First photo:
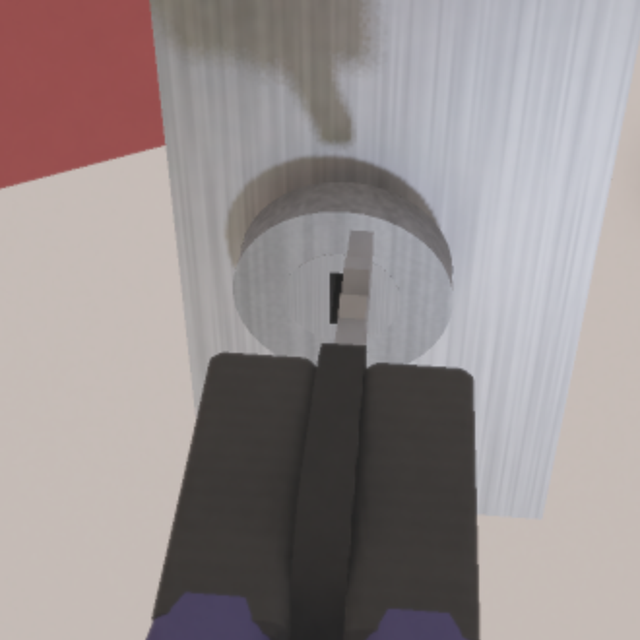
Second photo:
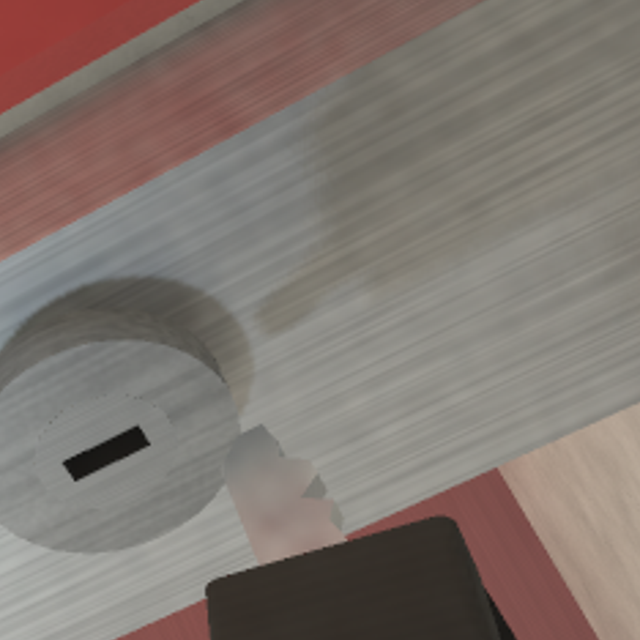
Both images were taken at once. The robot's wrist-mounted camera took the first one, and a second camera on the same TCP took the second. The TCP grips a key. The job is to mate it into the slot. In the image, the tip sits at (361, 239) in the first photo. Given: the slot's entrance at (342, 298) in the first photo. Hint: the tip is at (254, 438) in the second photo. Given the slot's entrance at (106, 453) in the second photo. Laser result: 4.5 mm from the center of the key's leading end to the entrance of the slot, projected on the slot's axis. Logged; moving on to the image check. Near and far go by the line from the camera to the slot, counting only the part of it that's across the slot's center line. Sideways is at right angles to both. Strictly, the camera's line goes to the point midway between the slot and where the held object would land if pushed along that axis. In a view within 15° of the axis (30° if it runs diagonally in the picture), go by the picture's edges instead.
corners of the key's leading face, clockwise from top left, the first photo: (350, 230), (373, 231), (373, 248), (350, 247)
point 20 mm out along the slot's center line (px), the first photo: (323, 447)
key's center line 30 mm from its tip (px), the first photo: (334, 504)
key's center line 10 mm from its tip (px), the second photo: (289, 512)
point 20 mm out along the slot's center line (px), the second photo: (152, 608)
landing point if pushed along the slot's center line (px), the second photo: (241, 408)
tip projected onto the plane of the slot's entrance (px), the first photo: (364, 212)
